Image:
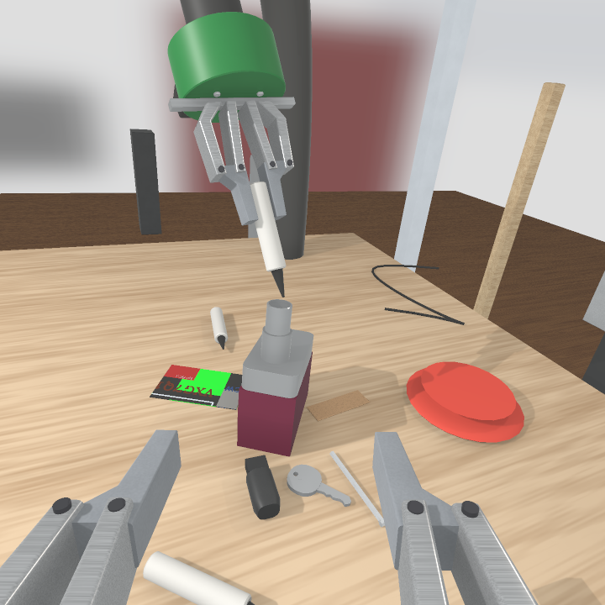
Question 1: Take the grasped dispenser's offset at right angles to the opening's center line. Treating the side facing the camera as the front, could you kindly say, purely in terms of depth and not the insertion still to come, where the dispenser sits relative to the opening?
In front of it

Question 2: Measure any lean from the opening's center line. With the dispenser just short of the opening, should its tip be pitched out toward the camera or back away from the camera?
Back away from the camera

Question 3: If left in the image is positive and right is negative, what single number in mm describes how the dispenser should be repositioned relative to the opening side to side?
+2.5 mm

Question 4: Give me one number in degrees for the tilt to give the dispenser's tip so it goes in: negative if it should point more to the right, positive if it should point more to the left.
+19°
